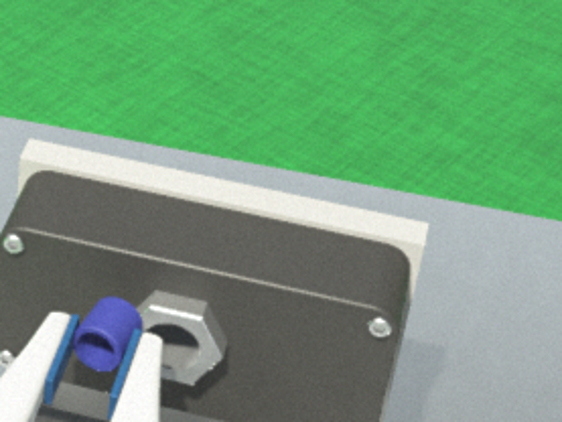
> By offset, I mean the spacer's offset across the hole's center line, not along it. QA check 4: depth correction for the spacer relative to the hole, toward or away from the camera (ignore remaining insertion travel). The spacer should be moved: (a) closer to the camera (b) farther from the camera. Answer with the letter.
b

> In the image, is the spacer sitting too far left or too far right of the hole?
Left

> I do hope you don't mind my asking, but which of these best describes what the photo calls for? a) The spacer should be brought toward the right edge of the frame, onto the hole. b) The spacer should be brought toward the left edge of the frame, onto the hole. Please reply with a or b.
a

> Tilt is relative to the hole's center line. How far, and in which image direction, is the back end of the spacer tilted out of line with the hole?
11° to the left
